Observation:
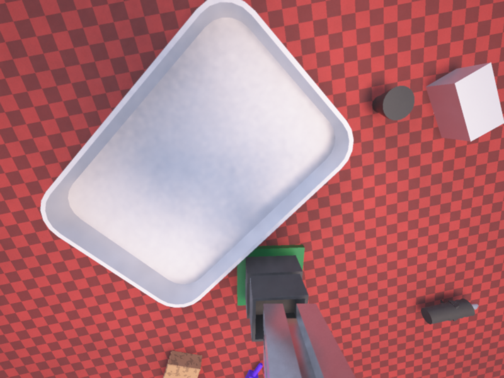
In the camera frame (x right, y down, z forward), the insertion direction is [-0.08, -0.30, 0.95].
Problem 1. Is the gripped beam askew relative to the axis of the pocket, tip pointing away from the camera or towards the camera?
Away

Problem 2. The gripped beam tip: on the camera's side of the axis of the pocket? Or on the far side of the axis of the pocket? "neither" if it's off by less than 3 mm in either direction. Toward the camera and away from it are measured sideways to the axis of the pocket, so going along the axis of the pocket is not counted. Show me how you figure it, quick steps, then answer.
Tip at (289,329), pocket at (279,319)
Gap along the axis ≈ 15.6 mm
Pushed straight in, it lands at (284,308)
Its miss has a component of 9.6 px towards the camera
Scale that way ≈ 1.24 px/mm
Offset = 9.6 / 1.24 = 7.7 mm
Answer: Camera's side

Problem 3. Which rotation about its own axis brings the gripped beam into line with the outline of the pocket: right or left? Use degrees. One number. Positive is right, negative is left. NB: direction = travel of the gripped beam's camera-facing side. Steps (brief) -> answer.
Across its tip, its midline runs from (263,329) to (316,329)
Matched to the pocket, that would run from (263,329) to (316,329)
So it's rolled about 0°
Answer: 0

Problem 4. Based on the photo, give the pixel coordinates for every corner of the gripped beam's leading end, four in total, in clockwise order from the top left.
(263,303), (316,303), (316,356), (263,356)

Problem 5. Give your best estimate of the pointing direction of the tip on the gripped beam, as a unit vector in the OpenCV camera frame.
[0.00, 0.00, 1.00]

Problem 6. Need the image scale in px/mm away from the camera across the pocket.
1.2
